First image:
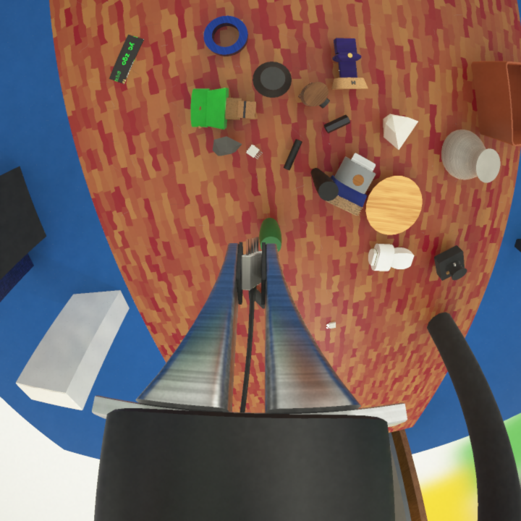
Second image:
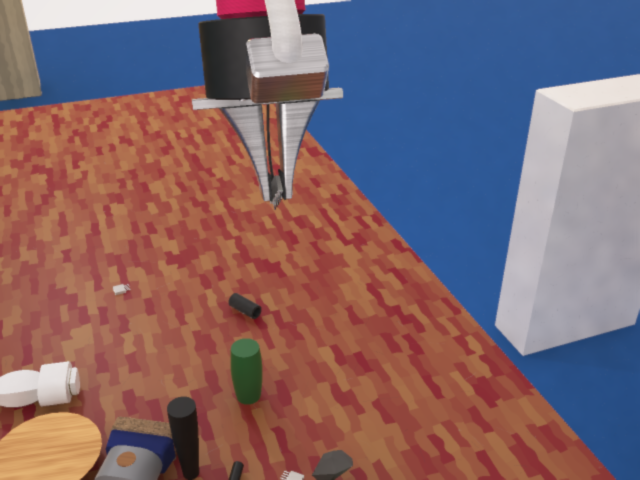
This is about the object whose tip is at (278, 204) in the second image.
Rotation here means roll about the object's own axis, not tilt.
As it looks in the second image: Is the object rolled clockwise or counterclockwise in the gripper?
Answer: clockwise
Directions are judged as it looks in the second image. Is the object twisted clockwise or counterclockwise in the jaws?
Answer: clockwise
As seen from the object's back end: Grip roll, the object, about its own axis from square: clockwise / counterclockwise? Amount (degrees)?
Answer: 20° counterclockwise
